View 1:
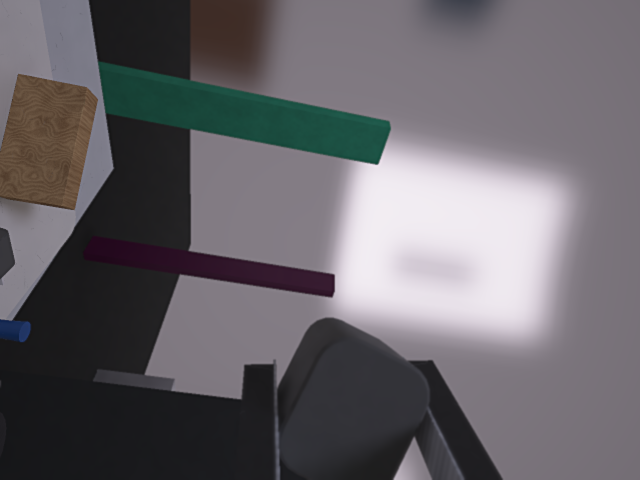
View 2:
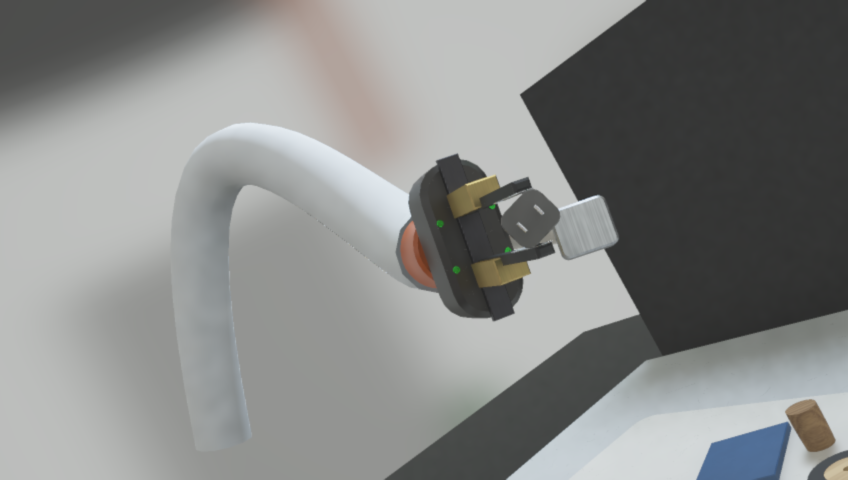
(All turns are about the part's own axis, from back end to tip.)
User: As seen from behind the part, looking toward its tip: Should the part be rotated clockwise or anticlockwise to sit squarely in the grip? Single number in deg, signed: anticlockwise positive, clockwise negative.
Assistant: +27
